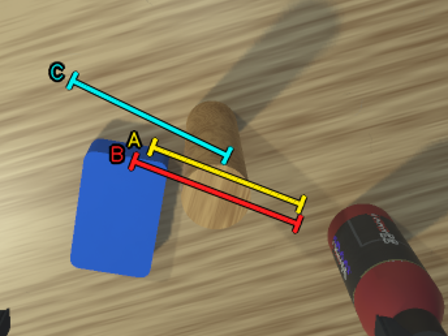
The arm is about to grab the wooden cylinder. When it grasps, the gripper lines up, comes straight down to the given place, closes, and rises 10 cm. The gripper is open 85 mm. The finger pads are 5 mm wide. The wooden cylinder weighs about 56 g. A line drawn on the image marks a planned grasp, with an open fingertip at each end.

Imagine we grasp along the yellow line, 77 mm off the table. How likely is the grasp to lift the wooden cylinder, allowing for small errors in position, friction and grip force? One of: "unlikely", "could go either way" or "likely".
likely
